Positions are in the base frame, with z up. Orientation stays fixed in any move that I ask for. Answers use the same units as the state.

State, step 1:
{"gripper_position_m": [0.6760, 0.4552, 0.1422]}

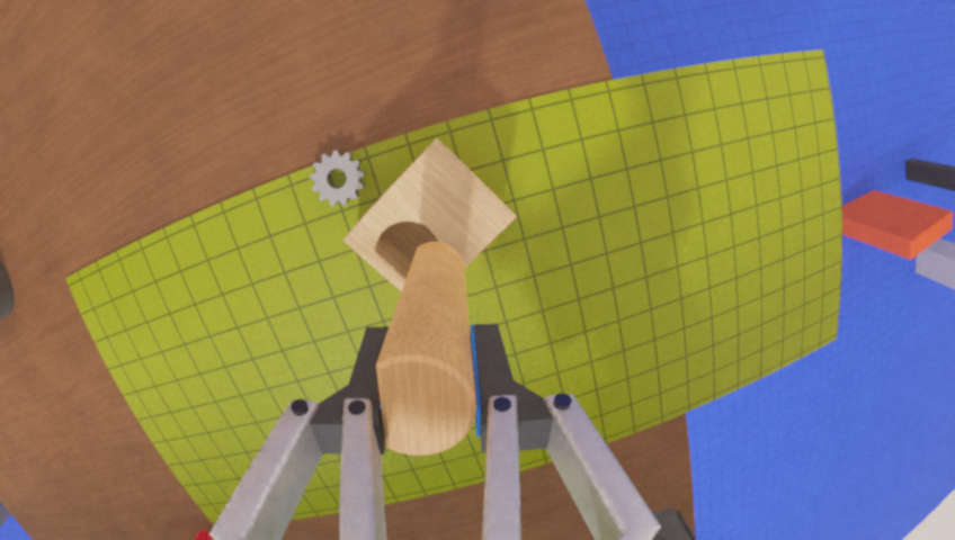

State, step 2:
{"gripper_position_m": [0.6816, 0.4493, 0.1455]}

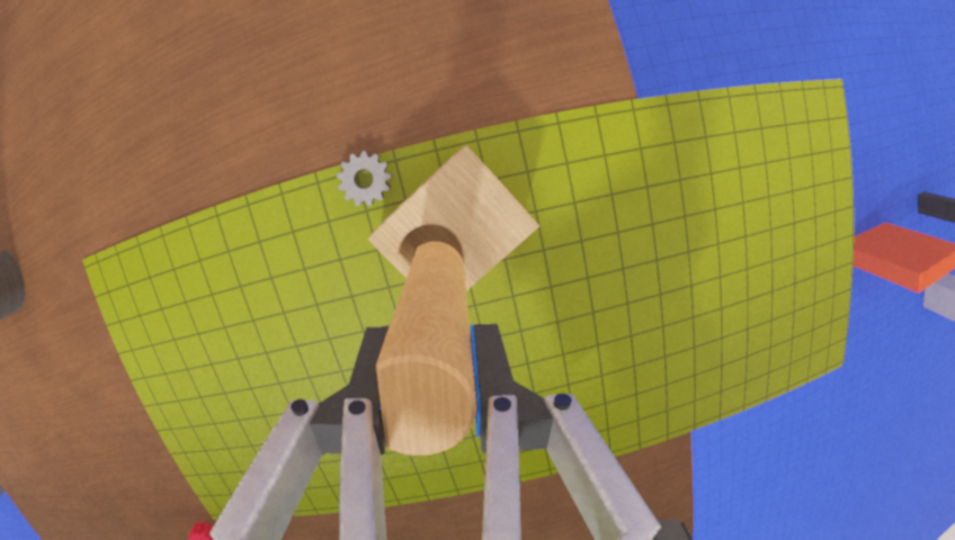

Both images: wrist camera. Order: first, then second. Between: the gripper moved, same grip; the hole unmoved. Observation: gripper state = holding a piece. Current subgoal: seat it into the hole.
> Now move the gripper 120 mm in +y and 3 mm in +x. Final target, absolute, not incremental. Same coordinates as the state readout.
[0.6846, 0.5693, 0.1455]
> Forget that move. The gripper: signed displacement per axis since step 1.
[0.0056, -0.0059, 0.0033]
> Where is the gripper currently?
[0.6816, 0.4493, 0.1455]
